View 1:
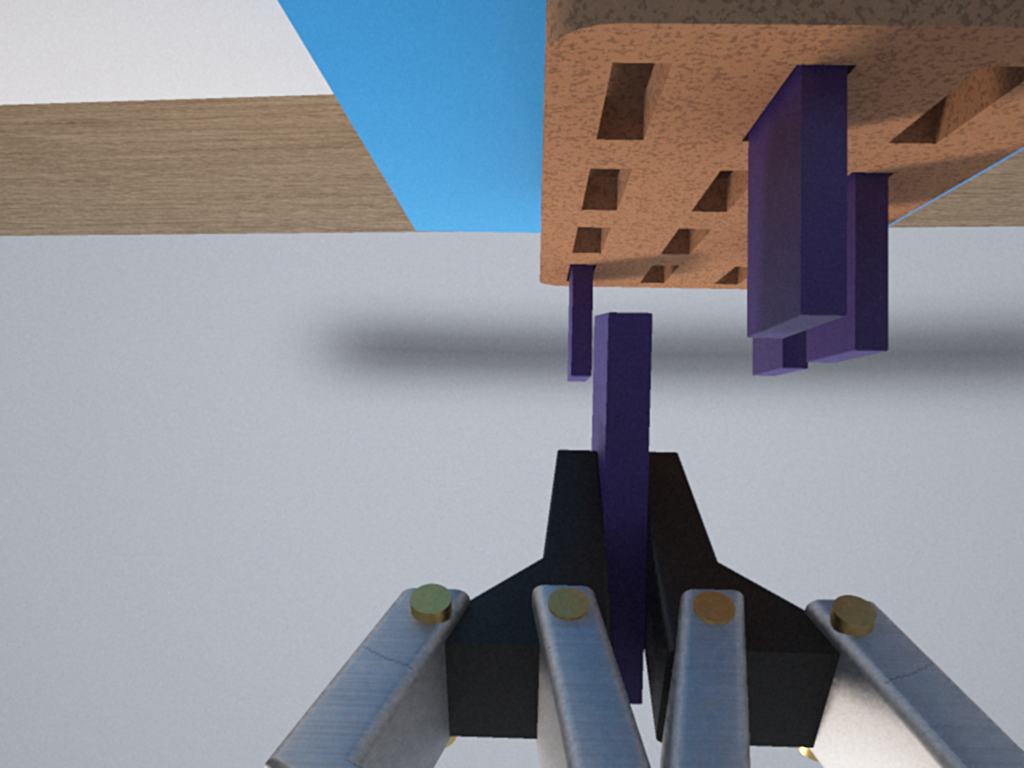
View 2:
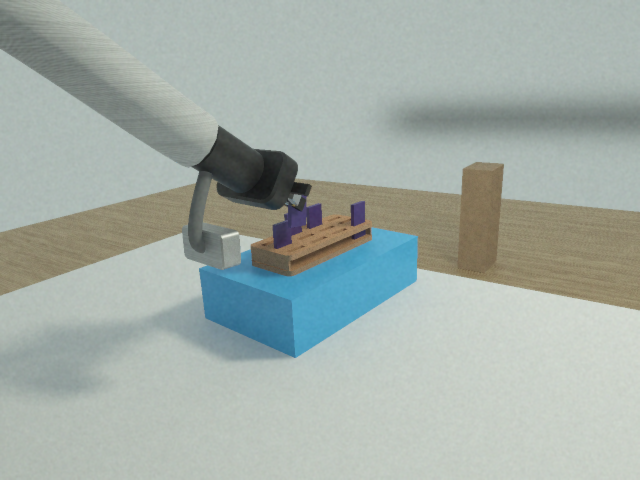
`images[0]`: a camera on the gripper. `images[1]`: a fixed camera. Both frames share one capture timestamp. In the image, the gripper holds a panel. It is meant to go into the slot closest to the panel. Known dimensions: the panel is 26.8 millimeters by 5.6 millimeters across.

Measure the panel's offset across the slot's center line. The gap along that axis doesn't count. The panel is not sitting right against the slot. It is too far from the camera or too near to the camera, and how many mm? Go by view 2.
Too far from the camera, by 2.6 mm.

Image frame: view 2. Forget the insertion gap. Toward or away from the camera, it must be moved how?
Toward the camera

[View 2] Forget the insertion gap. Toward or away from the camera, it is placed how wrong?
Too far away from the camera

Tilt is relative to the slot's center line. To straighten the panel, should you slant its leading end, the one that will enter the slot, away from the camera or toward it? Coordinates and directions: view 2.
away

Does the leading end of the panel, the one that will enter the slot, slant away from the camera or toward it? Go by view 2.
toward

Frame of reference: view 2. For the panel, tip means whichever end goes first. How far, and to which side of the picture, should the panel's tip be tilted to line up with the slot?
4° to the right

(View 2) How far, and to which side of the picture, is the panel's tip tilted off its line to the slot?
4° to the left

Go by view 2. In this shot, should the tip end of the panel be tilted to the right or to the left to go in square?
It should be tilted to the right.

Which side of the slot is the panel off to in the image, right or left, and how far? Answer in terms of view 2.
Right, 3.1 mm

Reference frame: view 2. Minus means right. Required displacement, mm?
3.1 mm
